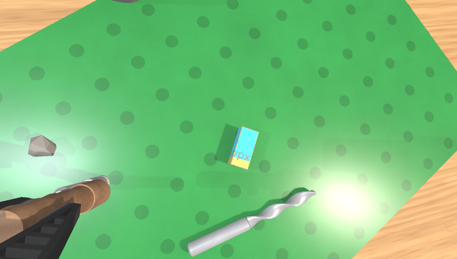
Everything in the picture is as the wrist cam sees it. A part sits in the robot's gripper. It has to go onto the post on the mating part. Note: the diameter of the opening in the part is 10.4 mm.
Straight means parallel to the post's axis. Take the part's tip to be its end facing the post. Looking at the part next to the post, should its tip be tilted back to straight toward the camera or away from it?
Its tip should be tilted back away from the camera.

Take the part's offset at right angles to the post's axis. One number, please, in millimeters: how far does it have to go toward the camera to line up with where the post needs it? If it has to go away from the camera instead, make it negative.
-19.5 mm
